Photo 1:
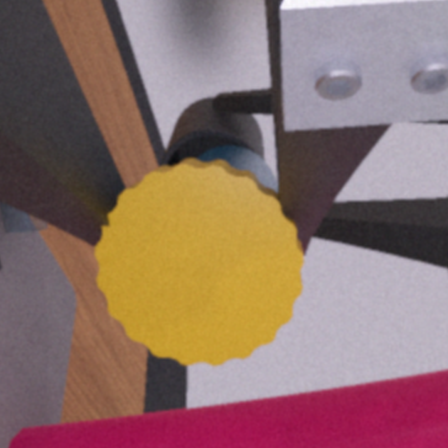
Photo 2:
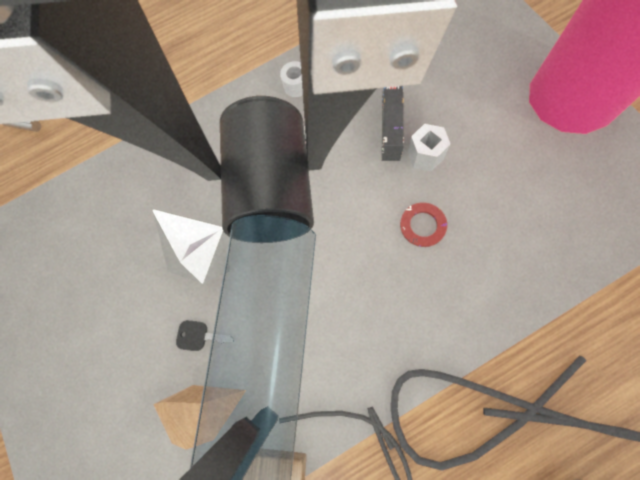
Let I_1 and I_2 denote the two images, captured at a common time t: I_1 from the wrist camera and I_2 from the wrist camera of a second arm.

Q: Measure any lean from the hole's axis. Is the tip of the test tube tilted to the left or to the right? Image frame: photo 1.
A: The tip is tilted to the right.
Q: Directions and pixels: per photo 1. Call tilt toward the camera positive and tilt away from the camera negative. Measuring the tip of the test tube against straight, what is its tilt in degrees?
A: -11°
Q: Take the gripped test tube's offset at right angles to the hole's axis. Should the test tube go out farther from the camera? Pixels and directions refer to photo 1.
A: No
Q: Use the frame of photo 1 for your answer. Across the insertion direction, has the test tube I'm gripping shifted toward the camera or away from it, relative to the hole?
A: It has shifted away from the camera.
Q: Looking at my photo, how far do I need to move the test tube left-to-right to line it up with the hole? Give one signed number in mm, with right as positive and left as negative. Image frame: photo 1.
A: -5.6 mm
